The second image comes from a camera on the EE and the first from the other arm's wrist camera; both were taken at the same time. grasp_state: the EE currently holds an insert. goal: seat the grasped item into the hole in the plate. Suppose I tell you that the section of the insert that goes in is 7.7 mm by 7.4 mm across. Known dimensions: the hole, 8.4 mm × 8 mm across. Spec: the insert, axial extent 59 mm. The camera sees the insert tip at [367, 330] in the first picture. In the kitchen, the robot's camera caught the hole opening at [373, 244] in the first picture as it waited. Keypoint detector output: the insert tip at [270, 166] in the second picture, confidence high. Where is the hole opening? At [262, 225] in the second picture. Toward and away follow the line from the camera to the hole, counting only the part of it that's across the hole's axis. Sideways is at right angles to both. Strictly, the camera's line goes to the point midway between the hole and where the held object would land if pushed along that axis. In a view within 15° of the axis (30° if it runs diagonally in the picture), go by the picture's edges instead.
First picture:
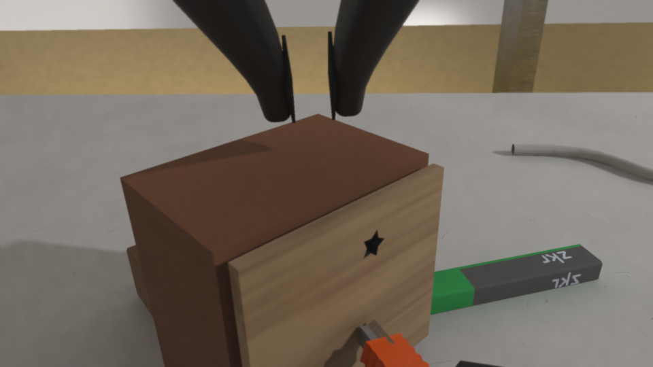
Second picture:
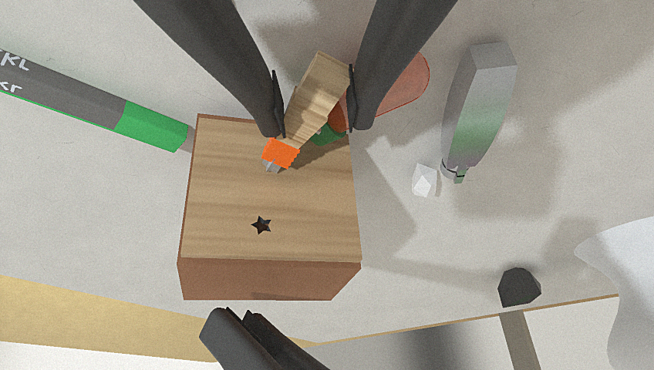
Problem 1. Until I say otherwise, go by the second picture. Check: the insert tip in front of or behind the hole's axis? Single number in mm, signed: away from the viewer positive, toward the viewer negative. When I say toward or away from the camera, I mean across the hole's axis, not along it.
27.1
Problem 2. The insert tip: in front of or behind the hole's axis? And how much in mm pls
27.1 mm behind
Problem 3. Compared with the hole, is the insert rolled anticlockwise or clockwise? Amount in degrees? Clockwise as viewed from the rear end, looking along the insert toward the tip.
13° clockwise
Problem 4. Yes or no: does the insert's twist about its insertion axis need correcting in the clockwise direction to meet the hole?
No
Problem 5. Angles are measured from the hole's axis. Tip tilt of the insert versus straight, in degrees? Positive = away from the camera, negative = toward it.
-5°
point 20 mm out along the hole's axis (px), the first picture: [435, 279]
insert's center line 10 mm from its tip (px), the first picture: [387, 355]
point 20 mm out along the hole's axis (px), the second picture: [268, 200]
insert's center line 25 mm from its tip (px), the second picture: [293, 130]
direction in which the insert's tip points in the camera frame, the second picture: [-0.46, 0.52, 0.72]
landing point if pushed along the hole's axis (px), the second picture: [270, 168]
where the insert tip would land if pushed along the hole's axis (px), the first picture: [364, 328]
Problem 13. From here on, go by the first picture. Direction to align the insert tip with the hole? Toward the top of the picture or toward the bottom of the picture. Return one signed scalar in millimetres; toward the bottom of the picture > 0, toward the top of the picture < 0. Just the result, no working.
-20.2
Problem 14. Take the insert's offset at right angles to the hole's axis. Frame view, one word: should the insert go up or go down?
up
